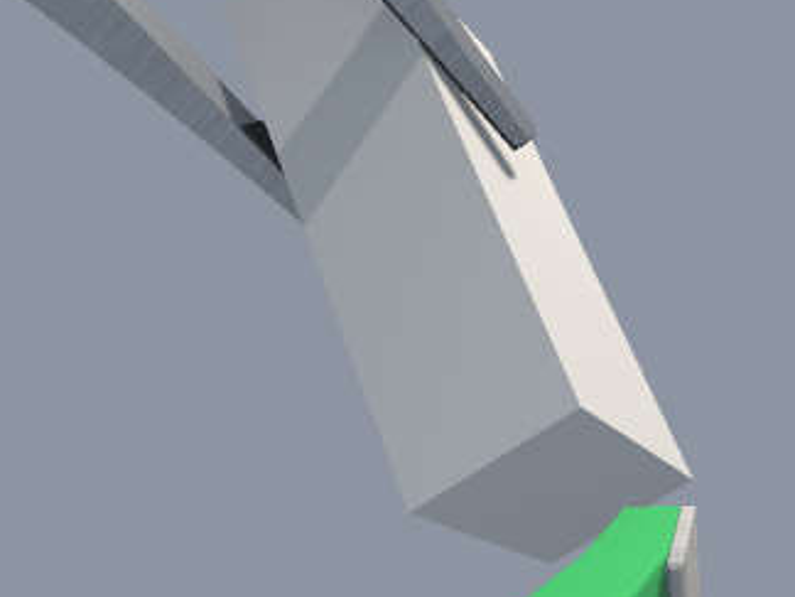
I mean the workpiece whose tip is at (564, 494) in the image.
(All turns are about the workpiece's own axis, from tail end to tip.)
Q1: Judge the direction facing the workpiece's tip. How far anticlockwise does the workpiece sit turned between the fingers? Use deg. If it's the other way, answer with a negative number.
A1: -13

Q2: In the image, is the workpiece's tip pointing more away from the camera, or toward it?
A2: Toward
